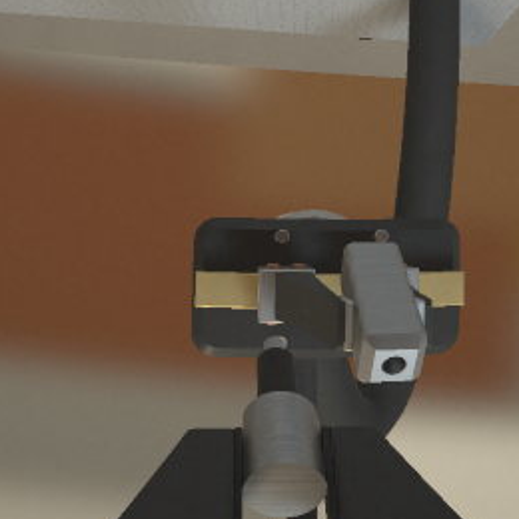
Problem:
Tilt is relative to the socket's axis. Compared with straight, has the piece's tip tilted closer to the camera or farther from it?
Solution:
Farther from the camera.

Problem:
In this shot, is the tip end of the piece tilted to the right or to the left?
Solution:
It's tilted to the left.

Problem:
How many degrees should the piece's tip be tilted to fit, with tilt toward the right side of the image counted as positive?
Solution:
2°

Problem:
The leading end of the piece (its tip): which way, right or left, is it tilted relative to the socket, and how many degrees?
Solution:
Left, 2°

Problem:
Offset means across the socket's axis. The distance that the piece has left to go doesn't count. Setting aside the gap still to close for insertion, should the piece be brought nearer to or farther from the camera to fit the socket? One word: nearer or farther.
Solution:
farther

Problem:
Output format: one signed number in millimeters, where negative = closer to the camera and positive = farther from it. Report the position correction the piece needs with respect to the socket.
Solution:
11.6

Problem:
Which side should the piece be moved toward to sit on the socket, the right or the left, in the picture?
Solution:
right
